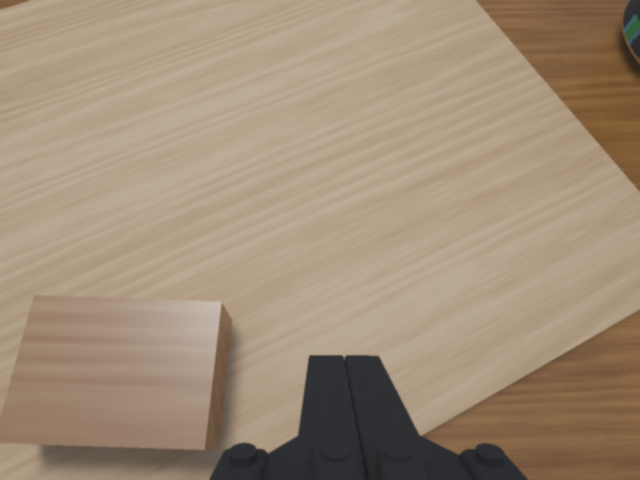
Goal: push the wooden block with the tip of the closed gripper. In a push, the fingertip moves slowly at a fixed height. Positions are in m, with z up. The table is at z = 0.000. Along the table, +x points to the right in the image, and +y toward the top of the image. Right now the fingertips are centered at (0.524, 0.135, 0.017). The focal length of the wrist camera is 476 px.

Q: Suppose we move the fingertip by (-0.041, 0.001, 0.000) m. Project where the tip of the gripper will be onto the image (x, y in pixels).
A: (189, 374)

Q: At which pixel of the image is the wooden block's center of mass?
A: (128, 373)

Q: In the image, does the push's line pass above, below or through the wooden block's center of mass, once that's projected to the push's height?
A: Through it

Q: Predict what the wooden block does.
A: It slides along with almost no turn.

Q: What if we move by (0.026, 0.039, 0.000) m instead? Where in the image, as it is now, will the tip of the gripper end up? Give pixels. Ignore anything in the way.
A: (426, 247)

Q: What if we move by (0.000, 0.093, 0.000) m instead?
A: (338, 101)
